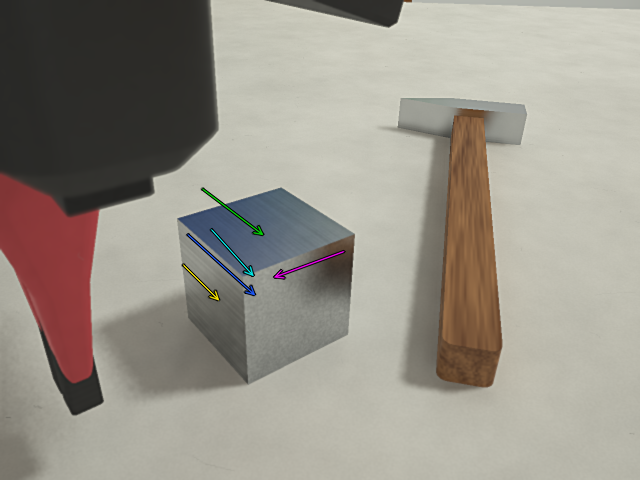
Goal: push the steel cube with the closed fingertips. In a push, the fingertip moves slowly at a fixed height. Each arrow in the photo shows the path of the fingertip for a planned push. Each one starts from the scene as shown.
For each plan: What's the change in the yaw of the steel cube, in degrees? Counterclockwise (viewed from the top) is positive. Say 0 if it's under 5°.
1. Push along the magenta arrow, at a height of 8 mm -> 7
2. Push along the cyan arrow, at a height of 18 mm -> 0
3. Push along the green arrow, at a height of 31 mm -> -12
